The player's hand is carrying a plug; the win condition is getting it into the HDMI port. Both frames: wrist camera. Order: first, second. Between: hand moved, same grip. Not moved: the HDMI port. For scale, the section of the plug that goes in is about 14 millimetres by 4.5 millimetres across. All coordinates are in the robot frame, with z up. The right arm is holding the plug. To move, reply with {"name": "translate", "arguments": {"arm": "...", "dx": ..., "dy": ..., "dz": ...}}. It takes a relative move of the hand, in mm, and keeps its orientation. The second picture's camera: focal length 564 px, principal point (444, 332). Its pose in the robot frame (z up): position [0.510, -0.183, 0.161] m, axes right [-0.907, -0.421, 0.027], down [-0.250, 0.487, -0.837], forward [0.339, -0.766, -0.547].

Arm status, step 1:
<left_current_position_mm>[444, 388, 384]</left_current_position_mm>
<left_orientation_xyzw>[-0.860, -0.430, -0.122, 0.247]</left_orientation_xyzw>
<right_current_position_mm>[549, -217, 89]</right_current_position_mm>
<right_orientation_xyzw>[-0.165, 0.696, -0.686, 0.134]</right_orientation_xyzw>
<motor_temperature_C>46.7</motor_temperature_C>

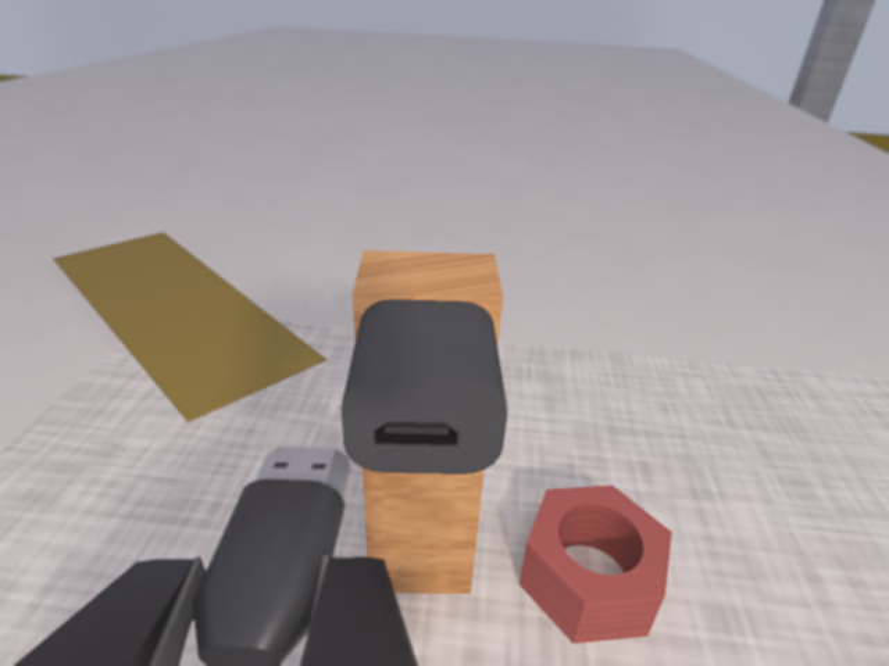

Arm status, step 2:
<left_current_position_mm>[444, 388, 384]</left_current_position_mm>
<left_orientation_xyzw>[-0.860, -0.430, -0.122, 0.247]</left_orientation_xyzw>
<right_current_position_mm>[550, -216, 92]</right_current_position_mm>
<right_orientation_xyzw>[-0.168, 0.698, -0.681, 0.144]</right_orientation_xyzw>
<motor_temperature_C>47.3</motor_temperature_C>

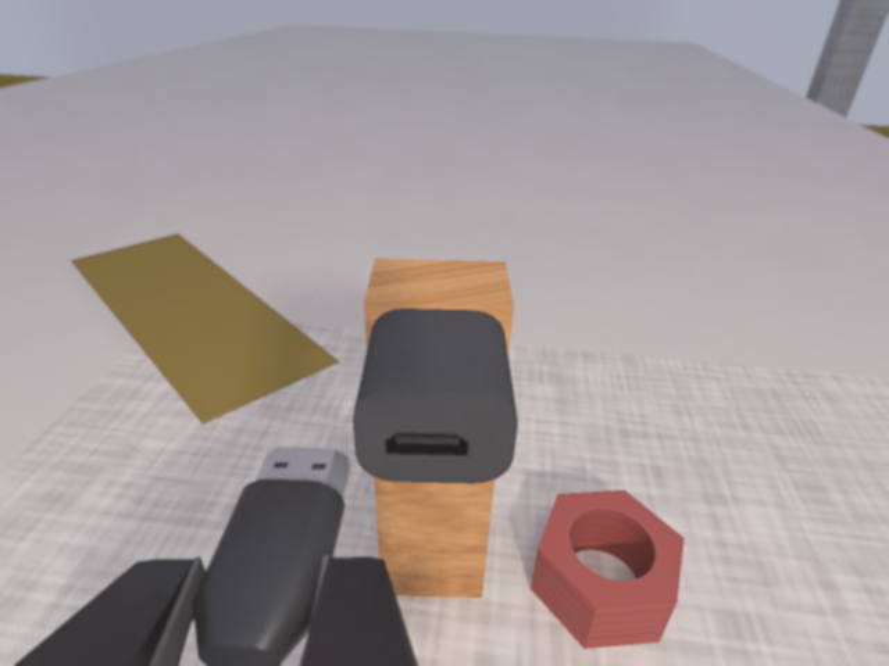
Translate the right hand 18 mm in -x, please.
{"name": "translate", "arguments": {"arm": "right", "dx": -18, "dy": 0, "dz": 0}}
